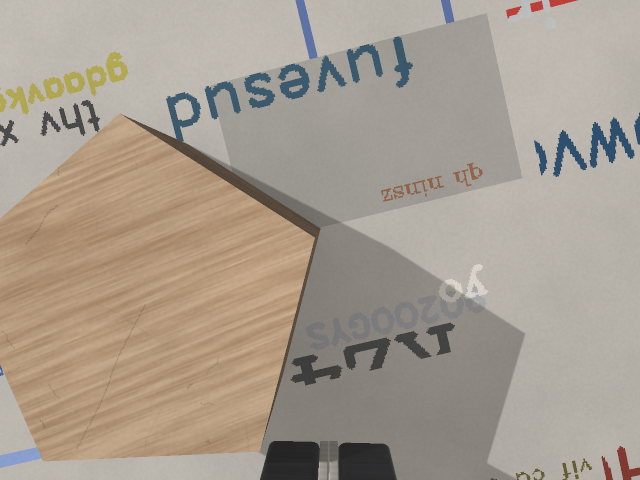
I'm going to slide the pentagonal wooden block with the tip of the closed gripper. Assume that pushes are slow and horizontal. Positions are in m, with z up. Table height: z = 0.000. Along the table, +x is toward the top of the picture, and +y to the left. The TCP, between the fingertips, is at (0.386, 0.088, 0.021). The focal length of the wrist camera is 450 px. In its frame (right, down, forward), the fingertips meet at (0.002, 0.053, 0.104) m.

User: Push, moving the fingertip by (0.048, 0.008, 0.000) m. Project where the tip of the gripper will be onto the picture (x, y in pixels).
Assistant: (295, 265)

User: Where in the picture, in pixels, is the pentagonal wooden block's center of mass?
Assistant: (174, 288)

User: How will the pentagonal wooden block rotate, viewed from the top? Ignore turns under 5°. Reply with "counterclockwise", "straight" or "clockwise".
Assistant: counterclockwise
